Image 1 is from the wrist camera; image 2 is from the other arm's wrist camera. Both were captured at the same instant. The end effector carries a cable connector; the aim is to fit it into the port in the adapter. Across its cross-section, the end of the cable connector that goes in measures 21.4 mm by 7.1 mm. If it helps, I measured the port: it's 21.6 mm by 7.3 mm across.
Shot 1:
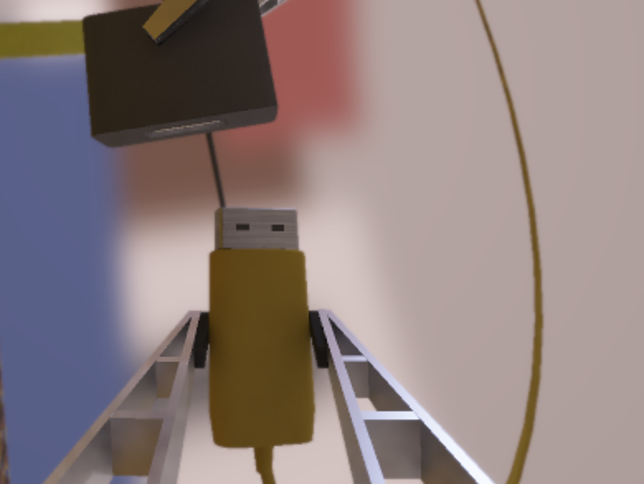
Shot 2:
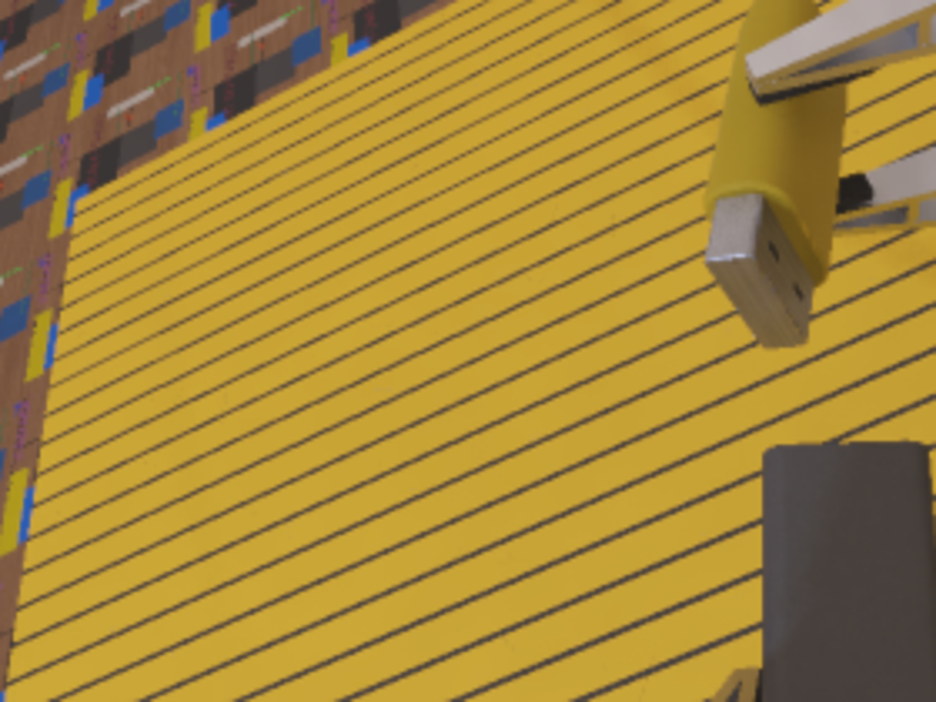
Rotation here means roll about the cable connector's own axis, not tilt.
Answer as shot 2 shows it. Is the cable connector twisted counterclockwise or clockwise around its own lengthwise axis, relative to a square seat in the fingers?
counterclockwise

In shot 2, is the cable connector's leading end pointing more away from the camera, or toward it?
toward

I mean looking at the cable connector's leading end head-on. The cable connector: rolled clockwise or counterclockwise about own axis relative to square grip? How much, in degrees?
counterclockwise, 17°
